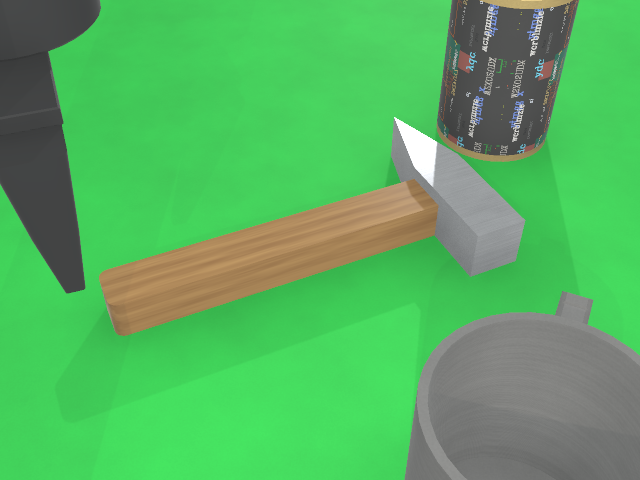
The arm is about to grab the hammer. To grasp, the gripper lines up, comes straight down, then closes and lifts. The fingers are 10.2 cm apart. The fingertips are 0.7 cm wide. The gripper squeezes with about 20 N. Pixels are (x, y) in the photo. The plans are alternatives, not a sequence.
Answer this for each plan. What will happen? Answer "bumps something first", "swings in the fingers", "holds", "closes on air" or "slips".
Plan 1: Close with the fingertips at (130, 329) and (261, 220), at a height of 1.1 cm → swings in the fingers
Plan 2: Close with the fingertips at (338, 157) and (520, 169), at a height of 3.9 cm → closes on air
